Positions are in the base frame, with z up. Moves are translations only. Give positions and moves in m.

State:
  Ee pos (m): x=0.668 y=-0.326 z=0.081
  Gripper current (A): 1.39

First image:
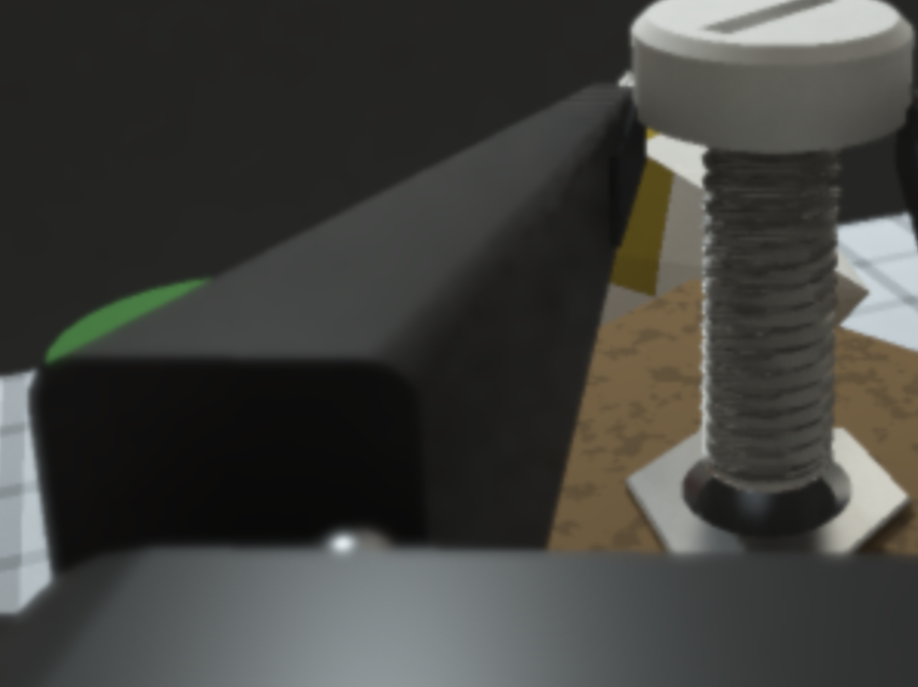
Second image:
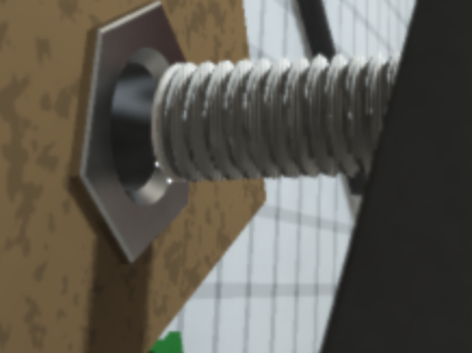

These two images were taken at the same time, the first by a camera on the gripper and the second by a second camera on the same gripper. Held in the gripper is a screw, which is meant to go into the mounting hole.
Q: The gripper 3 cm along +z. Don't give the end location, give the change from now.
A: x=0.000 y=0.000 z=0.030

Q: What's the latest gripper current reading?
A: 1.39 A
